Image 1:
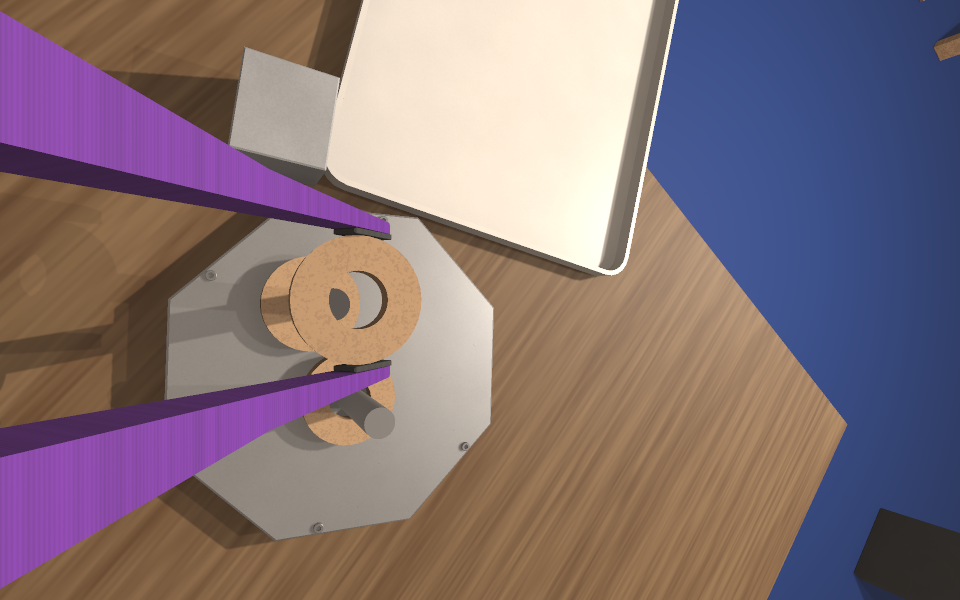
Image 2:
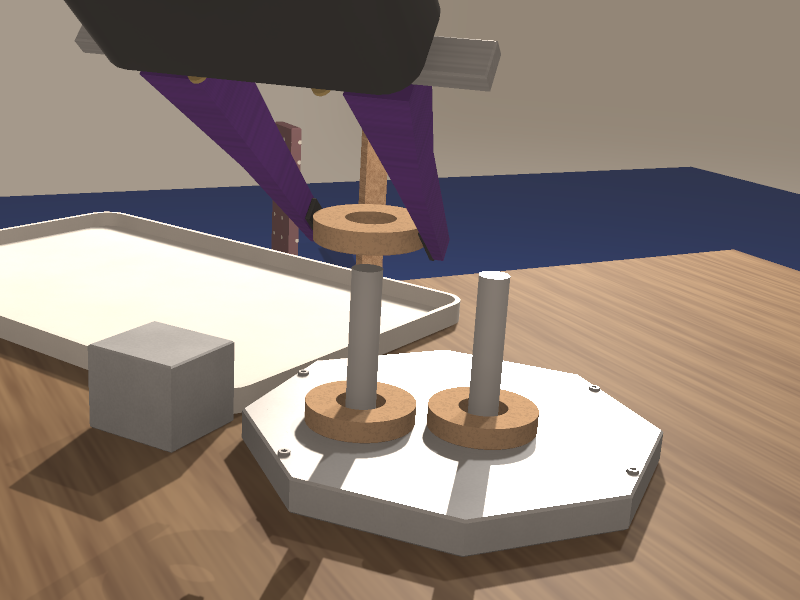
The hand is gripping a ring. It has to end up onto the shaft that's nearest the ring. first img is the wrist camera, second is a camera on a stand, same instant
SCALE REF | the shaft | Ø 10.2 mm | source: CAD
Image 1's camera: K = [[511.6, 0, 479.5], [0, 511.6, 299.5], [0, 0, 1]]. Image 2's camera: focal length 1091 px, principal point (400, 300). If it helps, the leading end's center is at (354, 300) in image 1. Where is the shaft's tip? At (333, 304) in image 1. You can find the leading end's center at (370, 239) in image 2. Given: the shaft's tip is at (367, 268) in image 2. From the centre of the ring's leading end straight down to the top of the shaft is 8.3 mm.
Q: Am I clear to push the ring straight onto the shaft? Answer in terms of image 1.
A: No. Shift the ring 4.6 mm left. Then push it straight on.
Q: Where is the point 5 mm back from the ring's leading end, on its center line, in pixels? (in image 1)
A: (357, 299)
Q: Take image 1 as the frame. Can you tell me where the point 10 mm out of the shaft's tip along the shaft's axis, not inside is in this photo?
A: (339, 304)
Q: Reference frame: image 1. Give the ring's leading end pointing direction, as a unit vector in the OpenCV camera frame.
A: [-0.41, 0.00, 0.91]
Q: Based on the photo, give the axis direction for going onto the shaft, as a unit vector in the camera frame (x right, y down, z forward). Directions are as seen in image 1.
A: [-0.44, 0.00, 0.90]
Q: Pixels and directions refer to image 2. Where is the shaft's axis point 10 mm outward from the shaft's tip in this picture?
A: (369, 238)
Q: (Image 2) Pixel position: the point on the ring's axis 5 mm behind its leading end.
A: (370, 224)
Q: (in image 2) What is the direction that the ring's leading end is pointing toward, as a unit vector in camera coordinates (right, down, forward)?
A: [-0.04, 0.95, 0.32]
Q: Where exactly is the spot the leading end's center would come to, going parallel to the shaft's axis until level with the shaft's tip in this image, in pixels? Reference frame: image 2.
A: (368, 264)
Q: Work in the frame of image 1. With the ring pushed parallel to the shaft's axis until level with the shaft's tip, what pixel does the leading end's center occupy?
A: (348, 300)
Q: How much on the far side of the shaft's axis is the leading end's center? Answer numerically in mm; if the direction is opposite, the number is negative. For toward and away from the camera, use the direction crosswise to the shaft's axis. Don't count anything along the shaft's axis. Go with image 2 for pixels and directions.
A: 4.8
